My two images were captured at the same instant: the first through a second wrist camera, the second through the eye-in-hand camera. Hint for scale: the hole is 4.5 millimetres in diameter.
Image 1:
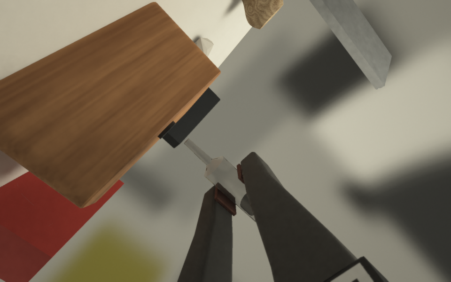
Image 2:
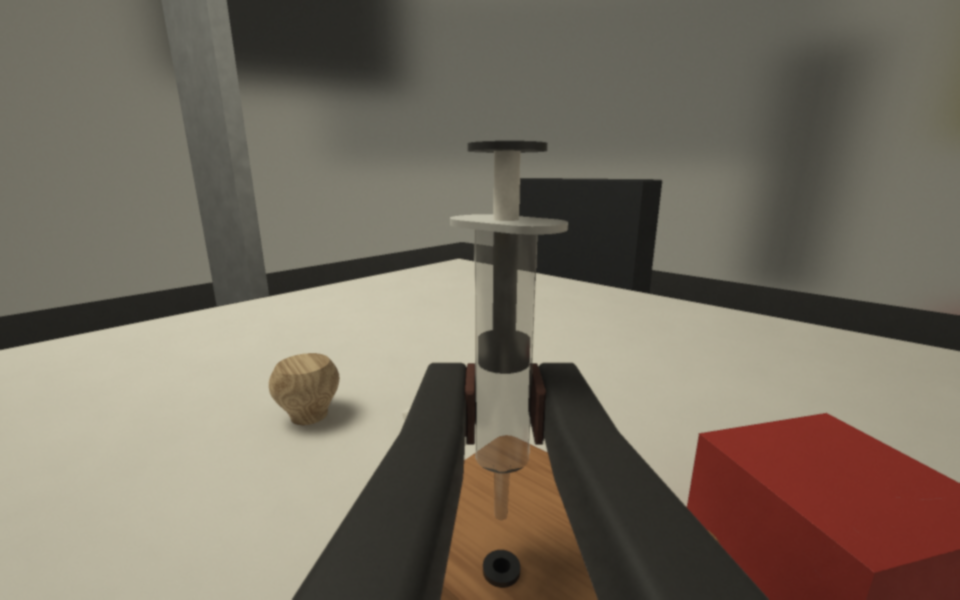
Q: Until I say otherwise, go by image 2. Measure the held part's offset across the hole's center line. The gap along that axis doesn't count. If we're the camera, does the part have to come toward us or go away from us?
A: toward us
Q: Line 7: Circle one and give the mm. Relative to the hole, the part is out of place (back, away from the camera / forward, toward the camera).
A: Back, away from the camera, 7 mm
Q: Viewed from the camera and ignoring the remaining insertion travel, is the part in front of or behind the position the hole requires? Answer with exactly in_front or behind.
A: behind
